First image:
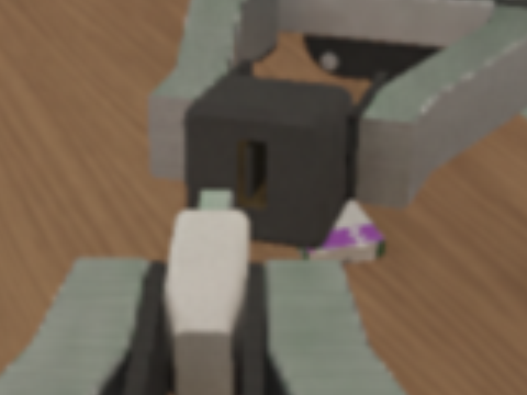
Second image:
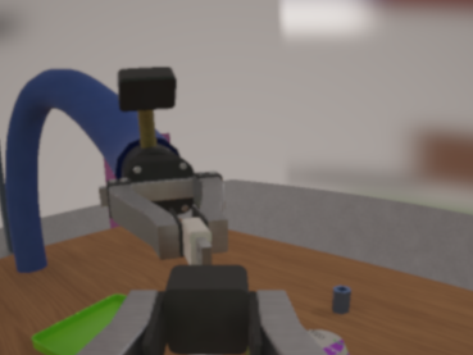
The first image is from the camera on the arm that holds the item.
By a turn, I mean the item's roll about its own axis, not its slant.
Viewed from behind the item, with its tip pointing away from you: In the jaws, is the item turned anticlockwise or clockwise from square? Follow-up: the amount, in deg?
0°
